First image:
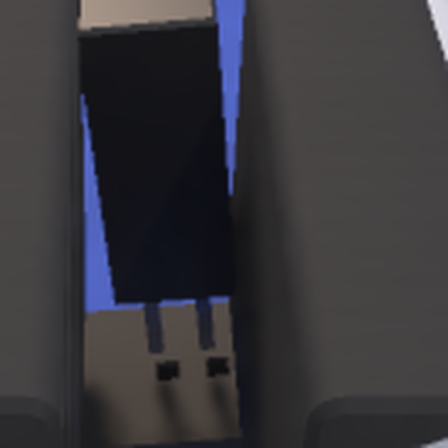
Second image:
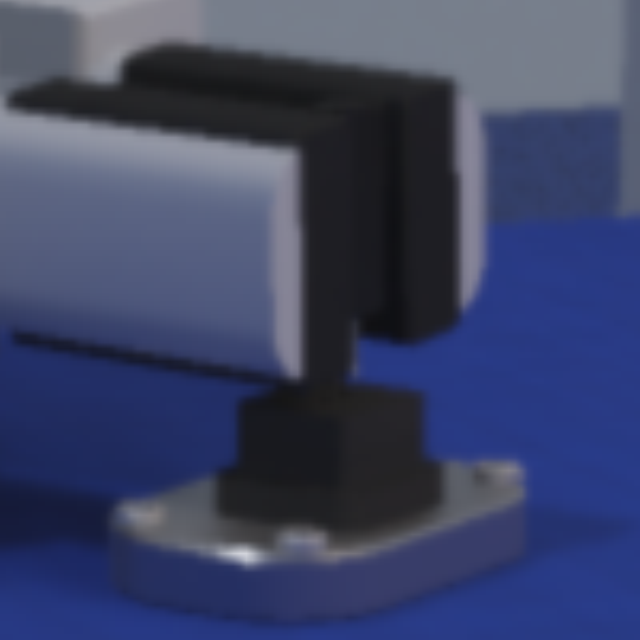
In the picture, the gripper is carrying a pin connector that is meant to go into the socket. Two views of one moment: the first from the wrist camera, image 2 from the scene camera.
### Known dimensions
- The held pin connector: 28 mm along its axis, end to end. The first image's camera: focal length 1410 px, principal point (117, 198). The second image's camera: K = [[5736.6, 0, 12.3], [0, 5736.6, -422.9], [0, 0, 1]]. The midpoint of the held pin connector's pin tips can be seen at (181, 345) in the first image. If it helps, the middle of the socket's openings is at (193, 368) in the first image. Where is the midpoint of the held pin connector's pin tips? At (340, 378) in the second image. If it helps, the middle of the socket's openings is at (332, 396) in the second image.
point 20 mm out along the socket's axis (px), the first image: (179, 140)
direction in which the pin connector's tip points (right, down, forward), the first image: [0.10, 0.76, 0.64]
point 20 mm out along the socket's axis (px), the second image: (336, 199)
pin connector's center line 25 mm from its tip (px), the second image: (346, 130)
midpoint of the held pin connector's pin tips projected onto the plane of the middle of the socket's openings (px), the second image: (339, 396)
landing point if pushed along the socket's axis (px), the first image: (183, 364)

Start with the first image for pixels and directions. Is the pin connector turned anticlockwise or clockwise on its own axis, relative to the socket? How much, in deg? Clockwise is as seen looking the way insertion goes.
clockwise, 2°

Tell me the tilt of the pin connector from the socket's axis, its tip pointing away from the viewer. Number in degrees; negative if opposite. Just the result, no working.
+1

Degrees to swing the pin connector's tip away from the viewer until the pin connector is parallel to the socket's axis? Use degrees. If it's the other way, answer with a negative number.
-1

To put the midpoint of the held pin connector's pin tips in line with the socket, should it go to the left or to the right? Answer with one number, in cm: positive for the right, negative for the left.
+0.07

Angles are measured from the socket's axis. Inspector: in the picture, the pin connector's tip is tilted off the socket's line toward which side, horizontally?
Right
